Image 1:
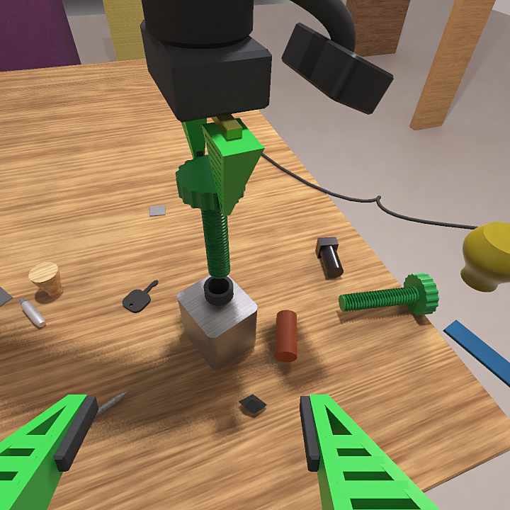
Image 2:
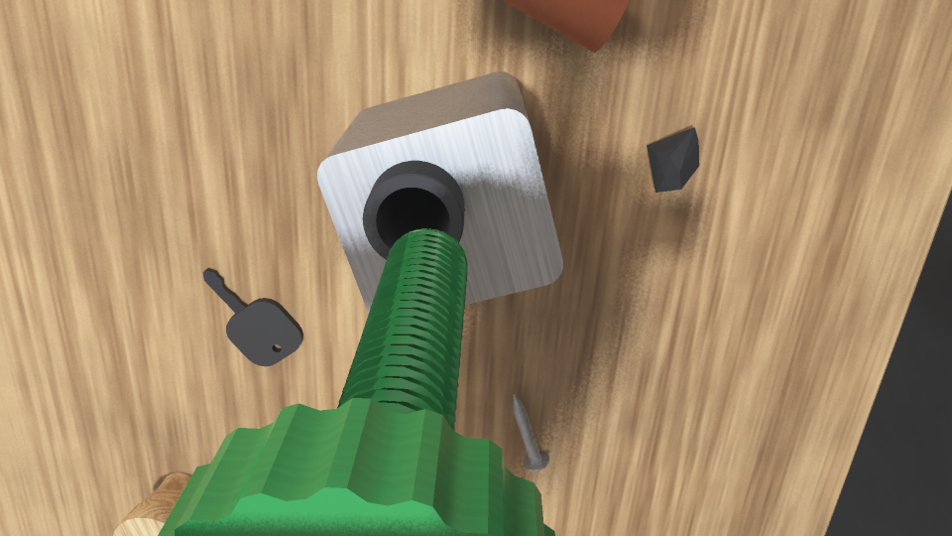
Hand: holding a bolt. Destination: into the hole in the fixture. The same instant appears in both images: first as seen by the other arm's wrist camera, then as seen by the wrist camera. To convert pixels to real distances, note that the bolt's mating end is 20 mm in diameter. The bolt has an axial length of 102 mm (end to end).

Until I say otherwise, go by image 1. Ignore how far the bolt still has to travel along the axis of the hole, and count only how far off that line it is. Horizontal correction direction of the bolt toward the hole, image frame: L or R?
L
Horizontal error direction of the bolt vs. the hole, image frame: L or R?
R
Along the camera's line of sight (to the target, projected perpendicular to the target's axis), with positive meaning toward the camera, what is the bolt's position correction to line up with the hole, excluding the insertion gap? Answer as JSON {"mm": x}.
{"mm": -6}
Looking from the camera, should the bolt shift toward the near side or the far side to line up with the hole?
Far side
